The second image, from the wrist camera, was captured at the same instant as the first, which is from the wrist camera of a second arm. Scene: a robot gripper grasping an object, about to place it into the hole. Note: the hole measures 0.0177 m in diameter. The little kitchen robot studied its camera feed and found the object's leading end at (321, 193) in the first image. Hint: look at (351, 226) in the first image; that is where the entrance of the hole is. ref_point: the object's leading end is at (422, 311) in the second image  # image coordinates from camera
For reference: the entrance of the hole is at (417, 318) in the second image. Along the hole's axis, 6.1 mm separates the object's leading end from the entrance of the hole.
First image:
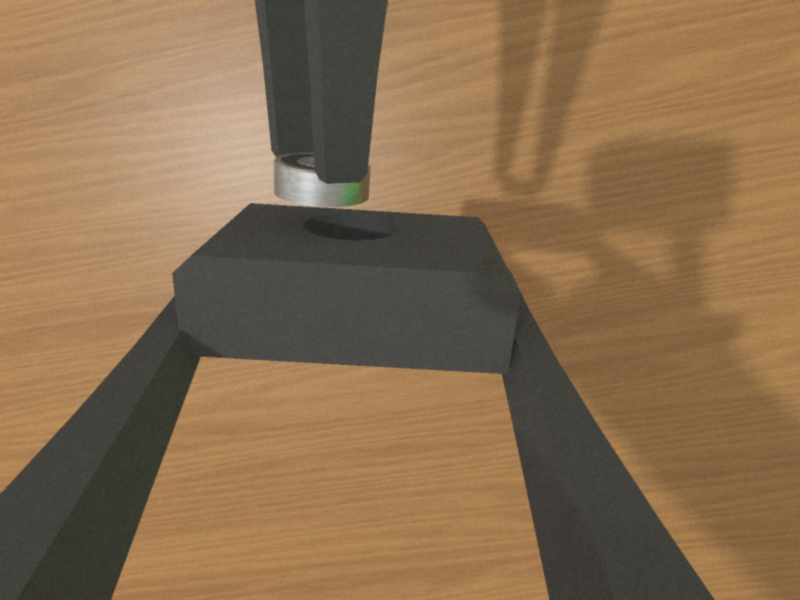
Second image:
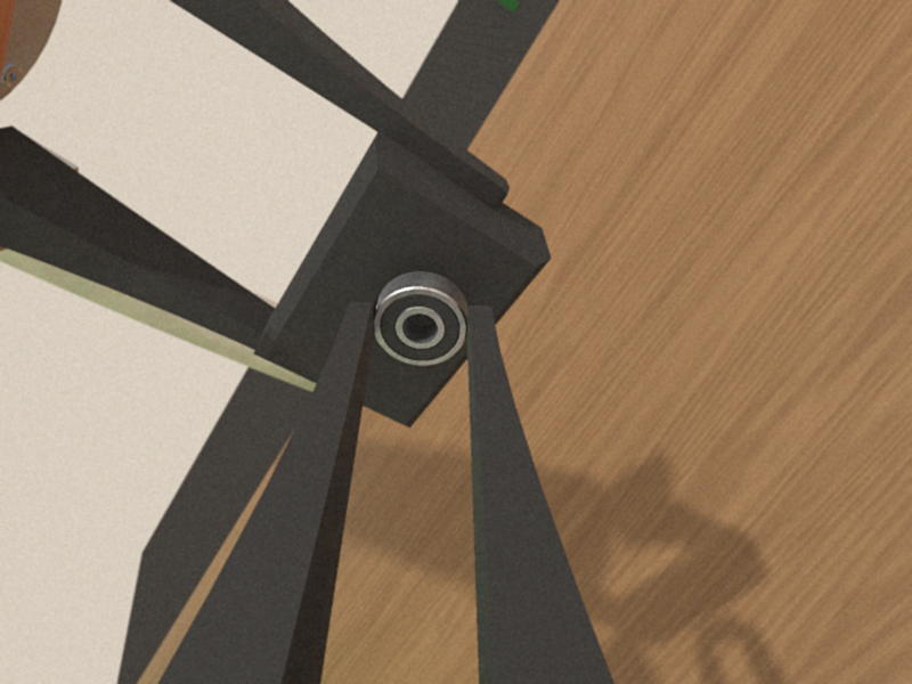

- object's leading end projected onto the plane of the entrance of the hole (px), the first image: (321, 226)
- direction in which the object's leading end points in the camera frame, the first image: [-0.09, 0.90, 0.43]
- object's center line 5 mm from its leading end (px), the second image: (420, 326)
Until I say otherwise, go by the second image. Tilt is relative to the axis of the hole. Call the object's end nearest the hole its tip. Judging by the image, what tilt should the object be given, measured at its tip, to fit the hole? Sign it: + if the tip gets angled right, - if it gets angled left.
-2°
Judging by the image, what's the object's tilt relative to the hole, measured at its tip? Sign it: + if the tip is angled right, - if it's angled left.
2°
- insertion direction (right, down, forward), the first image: [-0.06, 0.92, 0.40]
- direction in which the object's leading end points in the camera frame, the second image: [0.03, -0.57, 0.82]
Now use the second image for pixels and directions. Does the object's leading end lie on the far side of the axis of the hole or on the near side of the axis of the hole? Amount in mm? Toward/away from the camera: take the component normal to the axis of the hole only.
near side, 5 mm
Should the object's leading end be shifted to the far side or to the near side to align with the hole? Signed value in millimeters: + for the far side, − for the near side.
5
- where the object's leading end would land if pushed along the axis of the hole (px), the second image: (423, 294)
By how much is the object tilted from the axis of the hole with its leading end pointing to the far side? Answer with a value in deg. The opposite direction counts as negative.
-1
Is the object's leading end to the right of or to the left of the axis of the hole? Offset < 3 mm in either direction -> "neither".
neither
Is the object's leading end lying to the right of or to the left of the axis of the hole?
right
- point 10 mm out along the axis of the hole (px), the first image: (352, 171)
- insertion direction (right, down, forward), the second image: [-0.01, -0.57, 0.82]
